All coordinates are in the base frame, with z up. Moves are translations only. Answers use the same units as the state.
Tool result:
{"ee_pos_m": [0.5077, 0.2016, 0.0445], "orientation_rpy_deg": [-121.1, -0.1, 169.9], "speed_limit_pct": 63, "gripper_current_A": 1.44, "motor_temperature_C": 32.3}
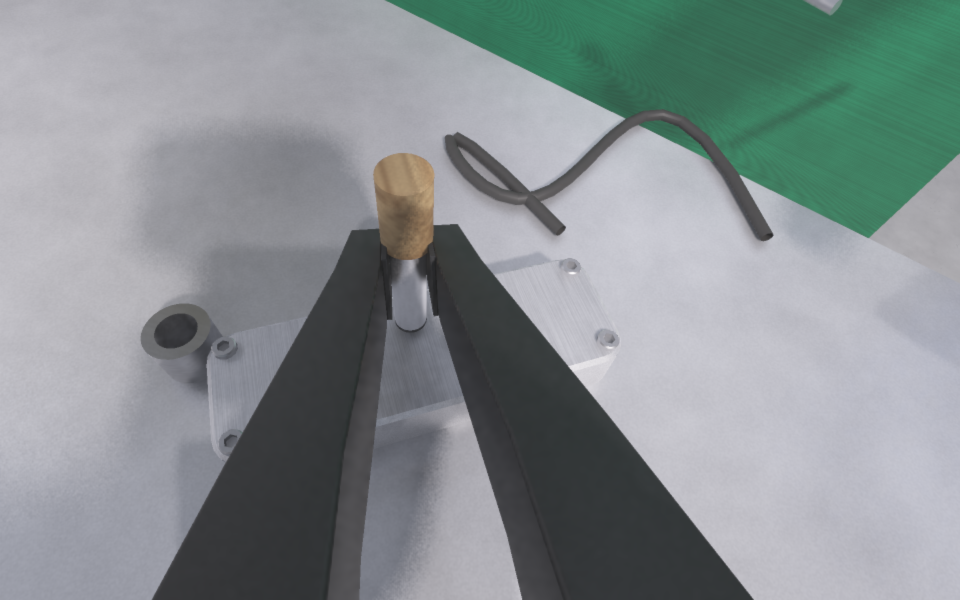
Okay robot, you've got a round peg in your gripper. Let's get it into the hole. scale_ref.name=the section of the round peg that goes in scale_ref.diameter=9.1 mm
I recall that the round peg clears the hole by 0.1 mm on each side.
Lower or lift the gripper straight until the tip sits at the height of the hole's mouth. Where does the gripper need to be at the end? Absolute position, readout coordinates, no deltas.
[0.5077, 0.2016, 0.0419]
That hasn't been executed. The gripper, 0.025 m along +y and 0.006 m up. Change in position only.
[0.0000, 0.0250, 0.0060]
